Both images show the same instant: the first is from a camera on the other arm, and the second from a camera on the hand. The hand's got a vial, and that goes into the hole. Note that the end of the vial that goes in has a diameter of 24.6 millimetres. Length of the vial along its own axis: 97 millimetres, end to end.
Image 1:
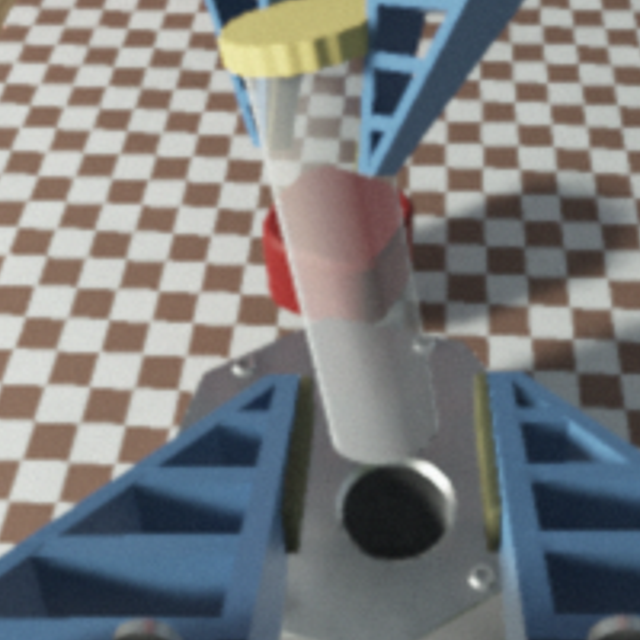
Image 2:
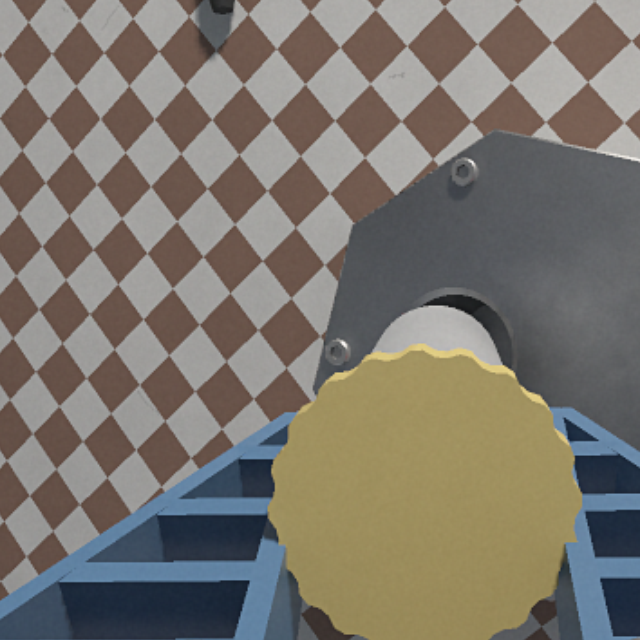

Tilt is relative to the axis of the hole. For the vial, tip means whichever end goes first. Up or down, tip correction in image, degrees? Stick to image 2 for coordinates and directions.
Down 8°

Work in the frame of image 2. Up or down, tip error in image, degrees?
Up 8°

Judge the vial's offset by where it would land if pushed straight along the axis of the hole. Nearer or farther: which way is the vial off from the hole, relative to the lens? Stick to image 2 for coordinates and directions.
Nearer

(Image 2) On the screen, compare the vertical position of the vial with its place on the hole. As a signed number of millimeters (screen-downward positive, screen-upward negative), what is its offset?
+2 mm

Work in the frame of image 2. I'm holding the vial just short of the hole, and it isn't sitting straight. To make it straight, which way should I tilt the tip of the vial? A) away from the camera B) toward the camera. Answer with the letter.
B

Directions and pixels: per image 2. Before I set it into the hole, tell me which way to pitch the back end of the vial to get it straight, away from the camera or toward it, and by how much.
Away from the camera by 19°
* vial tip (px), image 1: (386, 432)
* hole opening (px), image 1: (395, 507)
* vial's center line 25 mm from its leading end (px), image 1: (367, 343)
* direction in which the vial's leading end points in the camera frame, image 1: [0.17, 0.84, 0.51]
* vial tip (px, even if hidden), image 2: (435, 367)
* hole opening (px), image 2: (452, 355)
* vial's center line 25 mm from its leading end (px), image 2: (434, 388)
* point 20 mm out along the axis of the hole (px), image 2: (419, 357)
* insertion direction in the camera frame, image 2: [0.36, -0.03, 0.93]
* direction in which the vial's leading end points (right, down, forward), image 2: [0.03, -0.13, 0.99]
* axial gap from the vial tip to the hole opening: 25 mm
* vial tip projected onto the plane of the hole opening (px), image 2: (475, 363)
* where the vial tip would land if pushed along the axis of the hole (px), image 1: (384, 490)
